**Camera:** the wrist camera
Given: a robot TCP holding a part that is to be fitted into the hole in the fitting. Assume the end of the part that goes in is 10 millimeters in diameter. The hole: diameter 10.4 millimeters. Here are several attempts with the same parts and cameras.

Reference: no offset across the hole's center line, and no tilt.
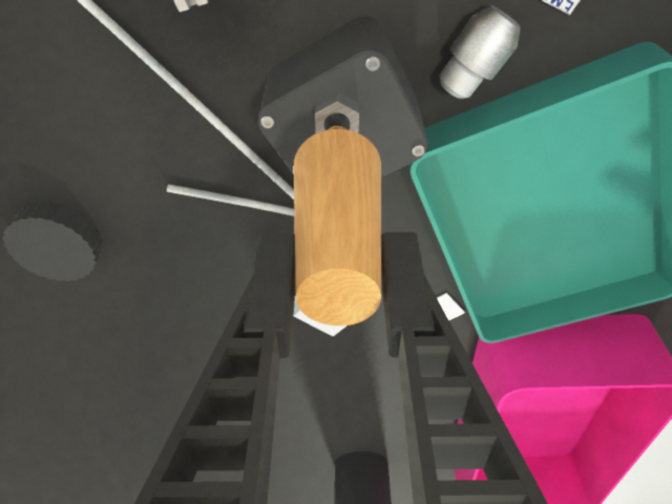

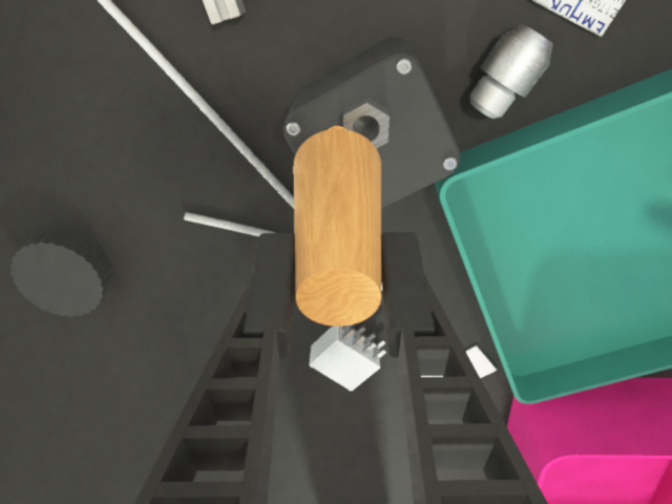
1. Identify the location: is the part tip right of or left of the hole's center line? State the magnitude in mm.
10.7 mm left
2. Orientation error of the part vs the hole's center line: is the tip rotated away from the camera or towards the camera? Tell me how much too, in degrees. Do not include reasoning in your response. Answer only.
11° towards
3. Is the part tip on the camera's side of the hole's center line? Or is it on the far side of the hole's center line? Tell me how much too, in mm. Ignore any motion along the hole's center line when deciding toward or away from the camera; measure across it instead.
3.0 mm to the far side
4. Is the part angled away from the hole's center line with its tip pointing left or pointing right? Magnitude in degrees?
2° left
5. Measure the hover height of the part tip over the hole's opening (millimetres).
1.0

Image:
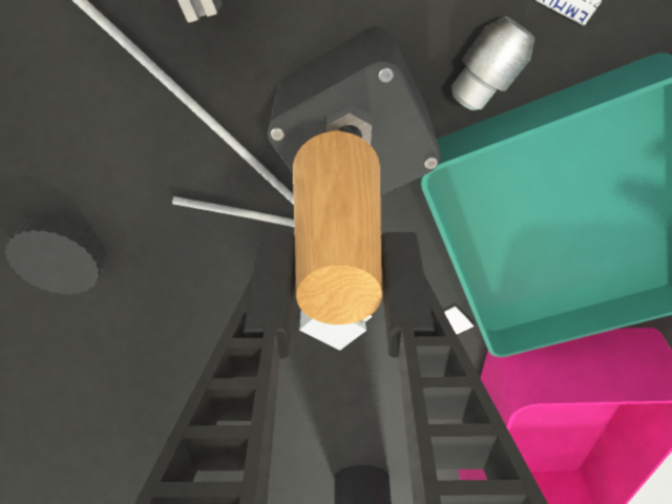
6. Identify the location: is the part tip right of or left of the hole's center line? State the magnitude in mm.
5.0 mm left
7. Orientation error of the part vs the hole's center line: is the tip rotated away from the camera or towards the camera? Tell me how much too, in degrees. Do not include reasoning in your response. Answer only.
1° away
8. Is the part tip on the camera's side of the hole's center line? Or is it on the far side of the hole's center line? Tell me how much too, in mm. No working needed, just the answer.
0.3 mm to the far side
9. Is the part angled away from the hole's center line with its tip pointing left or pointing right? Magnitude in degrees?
1° left
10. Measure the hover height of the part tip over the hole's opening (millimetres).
2.5
